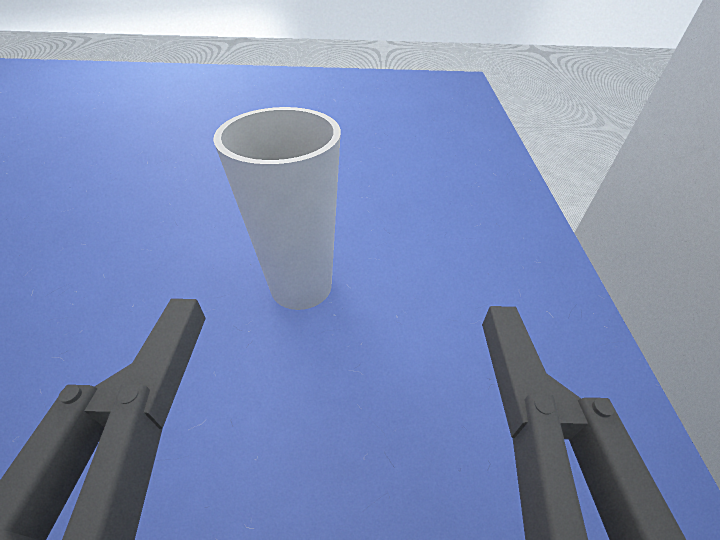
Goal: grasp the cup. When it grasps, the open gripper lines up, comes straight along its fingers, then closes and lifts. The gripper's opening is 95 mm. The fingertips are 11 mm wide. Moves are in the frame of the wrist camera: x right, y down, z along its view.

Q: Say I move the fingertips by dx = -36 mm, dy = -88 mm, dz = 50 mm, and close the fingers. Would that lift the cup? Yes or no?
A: No

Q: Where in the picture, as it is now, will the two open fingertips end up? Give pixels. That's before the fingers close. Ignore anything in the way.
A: [170, 111] and [372, 116]
